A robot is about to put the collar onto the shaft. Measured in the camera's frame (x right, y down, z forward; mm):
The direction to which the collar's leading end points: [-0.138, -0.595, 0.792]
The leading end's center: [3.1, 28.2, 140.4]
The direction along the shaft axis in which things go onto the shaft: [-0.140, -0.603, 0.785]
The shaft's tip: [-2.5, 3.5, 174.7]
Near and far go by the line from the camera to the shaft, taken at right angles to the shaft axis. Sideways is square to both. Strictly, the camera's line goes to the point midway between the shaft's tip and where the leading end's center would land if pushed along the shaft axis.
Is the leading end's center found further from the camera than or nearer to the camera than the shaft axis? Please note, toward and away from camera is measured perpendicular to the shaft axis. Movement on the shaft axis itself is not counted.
nearer
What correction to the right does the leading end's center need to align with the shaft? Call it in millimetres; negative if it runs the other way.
0.2
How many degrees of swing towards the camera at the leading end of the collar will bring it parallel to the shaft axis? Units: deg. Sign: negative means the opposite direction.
1
